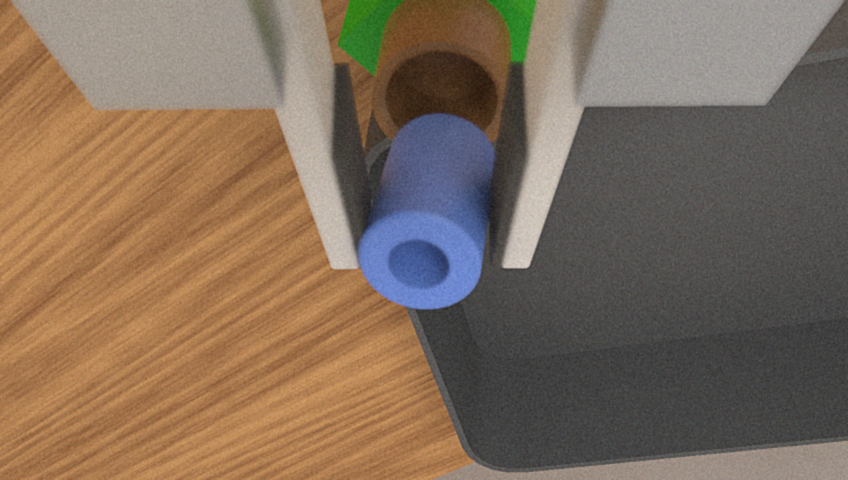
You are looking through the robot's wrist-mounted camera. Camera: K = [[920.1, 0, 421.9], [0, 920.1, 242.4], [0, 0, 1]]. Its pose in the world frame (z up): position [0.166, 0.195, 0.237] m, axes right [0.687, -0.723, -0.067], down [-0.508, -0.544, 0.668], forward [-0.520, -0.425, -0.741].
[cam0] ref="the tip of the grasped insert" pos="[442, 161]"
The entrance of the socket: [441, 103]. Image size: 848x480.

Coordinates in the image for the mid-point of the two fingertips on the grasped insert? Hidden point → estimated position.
[430, 232]
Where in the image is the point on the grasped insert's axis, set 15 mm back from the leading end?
[428, 222]
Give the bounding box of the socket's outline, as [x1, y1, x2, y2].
[384, 54, 497, 149]
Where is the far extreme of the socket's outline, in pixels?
[437, 149]
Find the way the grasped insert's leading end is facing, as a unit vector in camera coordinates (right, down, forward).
[0.14, -0.60, 0.79]
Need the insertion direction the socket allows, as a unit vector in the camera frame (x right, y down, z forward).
[0.07, -0.67, 0.74]
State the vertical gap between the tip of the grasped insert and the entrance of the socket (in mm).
7.7
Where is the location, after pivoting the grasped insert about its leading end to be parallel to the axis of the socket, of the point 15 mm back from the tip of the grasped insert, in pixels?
[436, 229]
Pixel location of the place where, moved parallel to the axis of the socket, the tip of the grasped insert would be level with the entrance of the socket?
[445, 130]
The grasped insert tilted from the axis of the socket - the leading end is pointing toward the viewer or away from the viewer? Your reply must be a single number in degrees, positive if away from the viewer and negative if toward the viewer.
4
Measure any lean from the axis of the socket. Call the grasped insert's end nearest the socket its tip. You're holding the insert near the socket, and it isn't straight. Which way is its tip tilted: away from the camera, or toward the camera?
away
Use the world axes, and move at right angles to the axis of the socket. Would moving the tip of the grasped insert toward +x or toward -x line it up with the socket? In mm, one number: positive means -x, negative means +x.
-2.9
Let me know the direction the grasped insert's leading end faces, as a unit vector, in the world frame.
[-0.01, -0.11, -0.99]
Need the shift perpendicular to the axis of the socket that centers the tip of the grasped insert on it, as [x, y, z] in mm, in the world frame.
[2.9, 3.7, 0.0]
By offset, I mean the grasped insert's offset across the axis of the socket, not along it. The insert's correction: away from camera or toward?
Toward the camera.
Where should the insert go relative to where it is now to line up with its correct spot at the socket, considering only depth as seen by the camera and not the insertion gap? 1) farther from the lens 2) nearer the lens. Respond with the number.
2
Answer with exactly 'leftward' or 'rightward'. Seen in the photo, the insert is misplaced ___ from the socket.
rightward
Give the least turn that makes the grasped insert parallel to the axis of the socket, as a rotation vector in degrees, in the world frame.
[6, 0, 0]
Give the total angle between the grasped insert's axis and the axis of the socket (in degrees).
6
